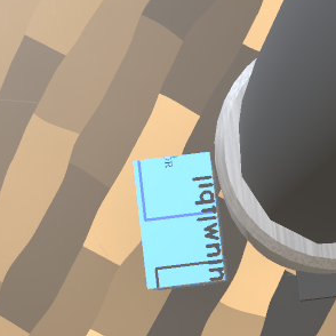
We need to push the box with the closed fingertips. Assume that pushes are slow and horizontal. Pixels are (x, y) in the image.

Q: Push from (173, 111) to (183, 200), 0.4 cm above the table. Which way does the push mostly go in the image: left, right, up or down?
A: down

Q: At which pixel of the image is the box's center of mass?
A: (183, 225)

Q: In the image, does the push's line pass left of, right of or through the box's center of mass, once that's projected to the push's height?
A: Through it

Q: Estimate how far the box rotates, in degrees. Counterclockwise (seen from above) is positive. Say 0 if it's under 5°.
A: 0
